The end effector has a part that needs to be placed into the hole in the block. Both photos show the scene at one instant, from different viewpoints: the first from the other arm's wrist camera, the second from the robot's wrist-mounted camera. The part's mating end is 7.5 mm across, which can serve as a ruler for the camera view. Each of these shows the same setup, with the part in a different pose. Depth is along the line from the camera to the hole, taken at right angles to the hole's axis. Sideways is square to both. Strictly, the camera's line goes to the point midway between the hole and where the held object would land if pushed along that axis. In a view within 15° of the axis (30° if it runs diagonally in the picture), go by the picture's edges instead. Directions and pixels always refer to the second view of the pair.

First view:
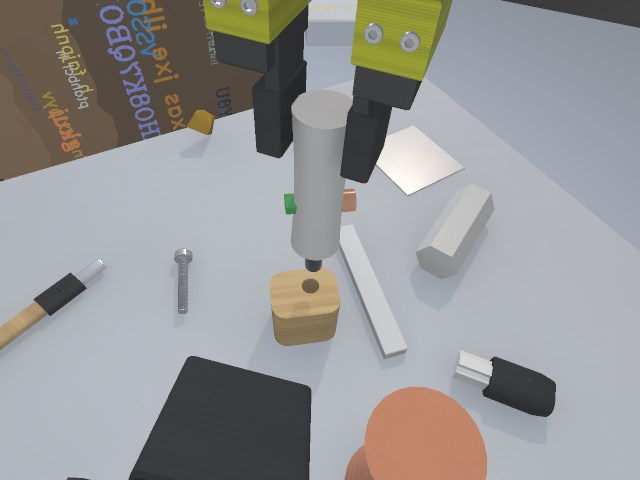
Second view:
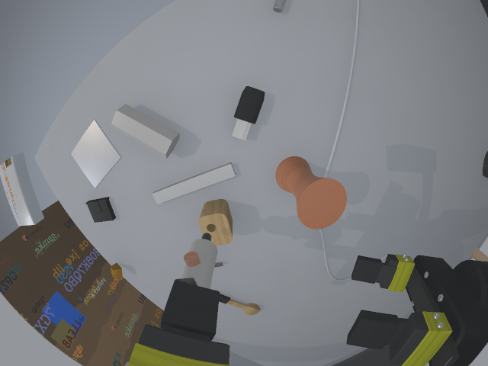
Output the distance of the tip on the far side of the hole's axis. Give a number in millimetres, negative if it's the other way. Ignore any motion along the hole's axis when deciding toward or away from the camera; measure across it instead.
-0.2

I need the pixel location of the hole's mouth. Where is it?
(211, 228)

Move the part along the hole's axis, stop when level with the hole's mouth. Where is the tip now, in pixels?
(208, 227)

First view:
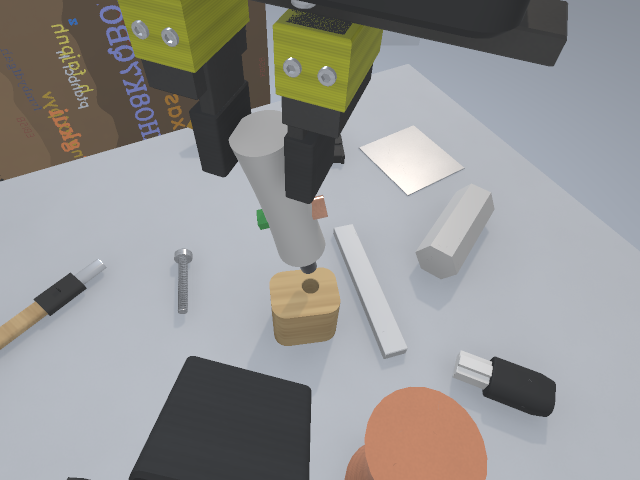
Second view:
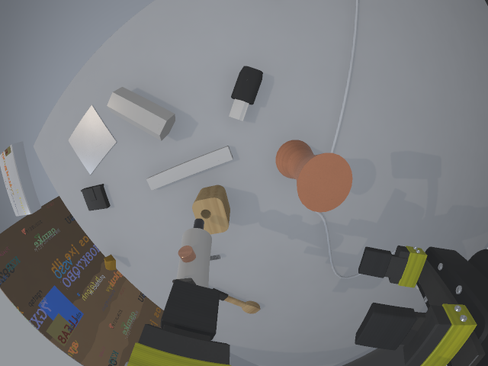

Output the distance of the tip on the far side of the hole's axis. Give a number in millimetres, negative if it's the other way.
2.5

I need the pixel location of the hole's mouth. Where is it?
(206, 214)

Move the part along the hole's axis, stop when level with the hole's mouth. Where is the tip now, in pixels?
(201, 215)
